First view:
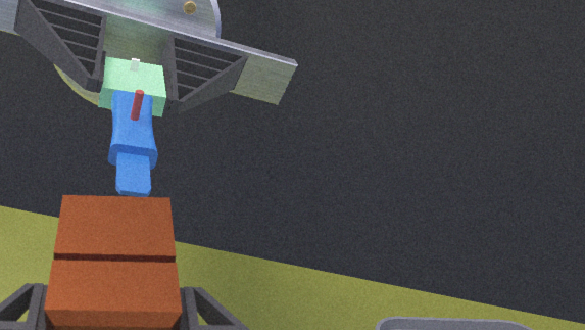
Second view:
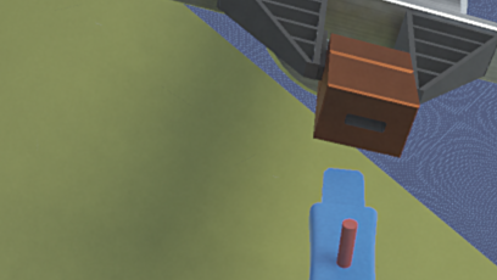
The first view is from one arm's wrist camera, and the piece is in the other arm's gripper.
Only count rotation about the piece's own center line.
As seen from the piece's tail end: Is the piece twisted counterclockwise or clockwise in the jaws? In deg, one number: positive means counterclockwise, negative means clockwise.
-6

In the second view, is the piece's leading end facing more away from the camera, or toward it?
away
